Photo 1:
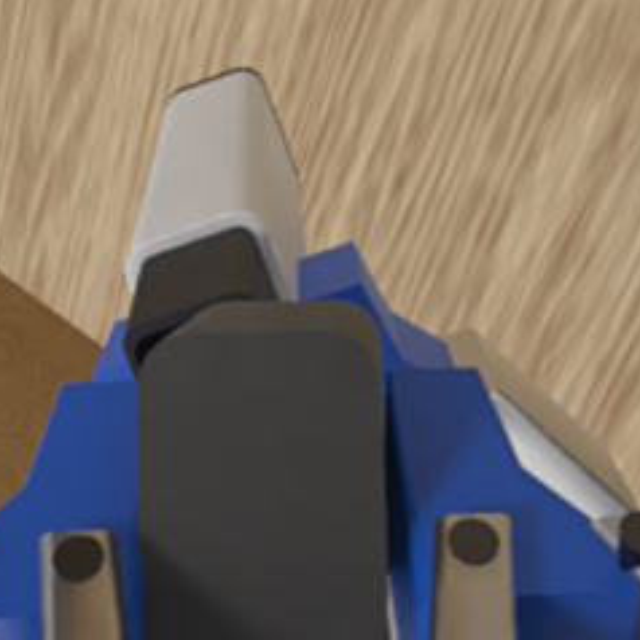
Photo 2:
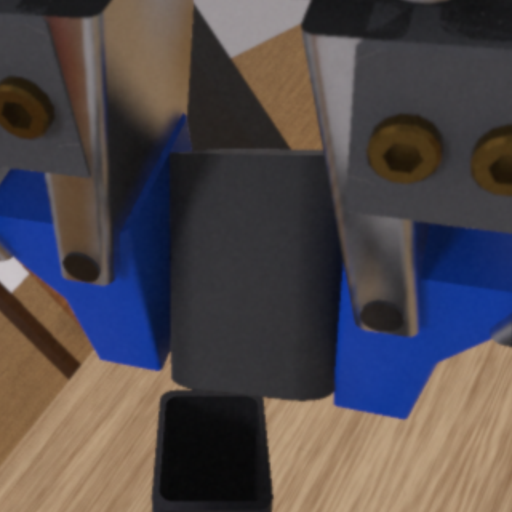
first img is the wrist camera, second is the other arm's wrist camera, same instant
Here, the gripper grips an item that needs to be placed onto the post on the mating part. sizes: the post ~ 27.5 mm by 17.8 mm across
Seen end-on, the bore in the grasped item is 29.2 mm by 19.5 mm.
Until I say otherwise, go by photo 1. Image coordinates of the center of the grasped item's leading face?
(285, 445)
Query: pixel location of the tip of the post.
(220, 405)
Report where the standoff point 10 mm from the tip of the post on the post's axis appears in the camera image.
(218, 447)
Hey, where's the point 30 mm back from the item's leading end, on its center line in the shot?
(260, 515)
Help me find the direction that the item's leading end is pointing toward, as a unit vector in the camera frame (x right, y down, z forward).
[0.08, 0.15, 0.99]
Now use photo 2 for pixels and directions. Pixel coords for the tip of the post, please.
(212, 444)
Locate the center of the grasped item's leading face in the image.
(270, 360)
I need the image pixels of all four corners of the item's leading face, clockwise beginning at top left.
(160, 386), (228, 327), (359, 338), (329, 405)
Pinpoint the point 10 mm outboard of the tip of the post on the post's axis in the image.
(212, 395)
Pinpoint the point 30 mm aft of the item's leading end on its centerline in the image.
(276, 151)
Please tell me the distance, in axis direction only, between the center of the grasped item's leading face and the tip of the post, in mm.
16 mm
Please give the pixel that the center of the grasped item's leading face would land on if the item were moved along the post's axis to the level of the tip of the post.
(265, 441)
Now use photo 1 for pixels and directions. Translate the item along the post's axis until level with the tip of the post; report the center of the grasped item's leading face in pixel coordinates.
(282, 379)
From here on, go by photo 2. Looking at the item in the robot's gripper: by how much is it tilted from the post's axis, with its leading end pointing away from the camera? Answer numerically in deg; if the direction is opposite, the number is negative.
-19
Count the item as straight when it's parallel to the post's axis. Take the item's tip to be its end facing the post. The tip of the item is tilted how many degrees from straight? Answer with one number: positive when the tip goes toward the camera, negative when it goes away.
+19°
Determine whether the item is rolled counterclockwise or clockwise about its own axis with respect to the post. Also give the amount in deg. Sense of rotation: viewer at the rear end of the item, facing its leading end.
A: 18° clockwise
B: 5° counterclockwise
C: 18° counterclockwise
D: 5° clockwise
A
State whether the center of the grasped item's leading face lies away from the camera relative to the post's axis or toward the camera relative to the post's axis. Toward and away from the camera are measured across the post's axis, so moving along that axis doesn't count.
away
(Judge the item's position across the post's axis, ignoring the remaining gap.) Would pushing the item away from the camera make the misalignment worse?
Yes
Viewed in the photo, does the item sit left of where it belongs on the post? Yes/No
No
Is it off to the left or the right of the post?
right
